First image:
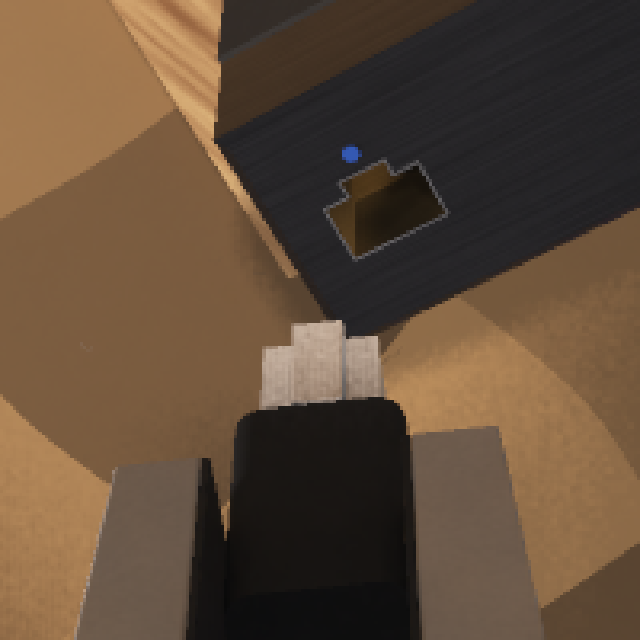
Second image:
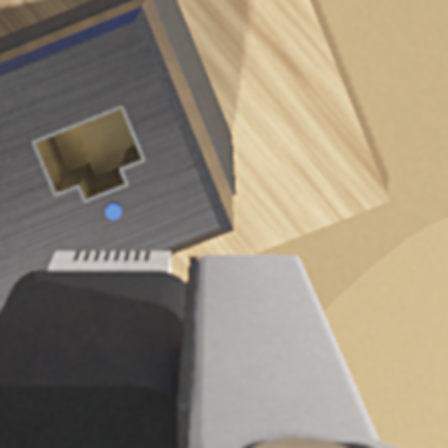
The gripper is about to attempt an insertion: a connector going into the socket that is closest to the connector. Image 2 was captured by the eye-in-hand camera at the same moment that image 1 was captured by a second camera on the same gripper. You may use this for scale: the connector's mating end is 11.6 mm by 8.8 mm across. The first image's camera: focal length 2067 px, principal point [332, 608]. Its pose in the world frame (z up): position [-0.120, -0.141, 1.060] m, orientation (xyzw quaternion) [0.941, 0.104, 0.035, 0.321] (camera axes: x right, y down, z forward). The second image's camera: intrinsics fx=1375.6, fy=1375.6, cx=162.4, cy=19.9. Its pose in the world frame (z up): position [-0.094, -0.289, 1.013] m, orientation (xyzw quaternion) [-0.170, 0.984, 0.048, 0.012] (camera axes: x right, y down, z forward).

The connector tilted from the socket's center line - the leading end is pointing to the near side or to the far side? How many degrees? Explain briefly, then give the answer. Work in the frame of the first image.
If it were straight, the connector would be seen about 31° from end-on
It's seen about 31° from end-on
Its rear end leans 31 - 31 = 0°
Final answer: 0 degrees

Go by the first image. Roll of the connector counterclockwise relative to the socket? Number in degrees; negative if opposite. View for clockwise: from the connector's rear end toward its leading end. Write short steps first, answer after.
Across its leading end, its midline runs from [268, 374] to [381, 362]
Matched to the socket, that would run from [275, 392] to [374, 344]
So it's rolled about 22° clockwise
Final answer: -22

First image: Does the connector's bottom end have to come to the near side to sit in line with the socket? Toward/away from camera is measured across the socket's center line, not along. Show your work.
Leading end at [324, 368], socket at [386, 211]
Gap along the axis ≈ 43.5 mm
Pushed straight in, it lands at [326, 177]
Its miss has a component of 35.2 px to the near side
Scale that way ≈ 7.65 px/mm
Offset = 35.2 / 7.65 = 4.6 mm
Final answer: No
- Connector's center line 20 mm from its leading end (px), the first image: [324, 478]
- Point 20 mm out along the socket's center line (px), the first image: [389, 293]
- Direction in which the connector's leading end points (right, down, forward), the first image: [0.00, -0.61, 0.79]
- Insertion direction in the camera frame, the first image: [0.00, -0.61, 0.79]
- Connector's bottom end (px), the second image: [114, 283]
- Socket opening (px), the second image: [88, 151]
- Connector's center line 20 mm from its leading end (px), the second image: [96, 348]
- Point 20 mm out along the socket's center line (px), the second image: [72, 182]
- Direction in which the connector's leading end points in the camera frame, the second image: [0.04, -0.09, 1.00]
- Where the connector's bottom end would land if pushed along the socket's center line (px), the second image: [138, 190]

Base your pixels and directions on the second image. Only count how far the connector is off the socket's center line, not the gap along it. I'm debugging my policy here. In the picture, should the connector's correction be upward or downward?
Upward

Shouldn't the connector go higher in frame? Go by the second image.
Yes

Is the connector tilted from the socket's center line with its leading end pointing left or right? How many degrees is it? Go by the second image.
0 degrees
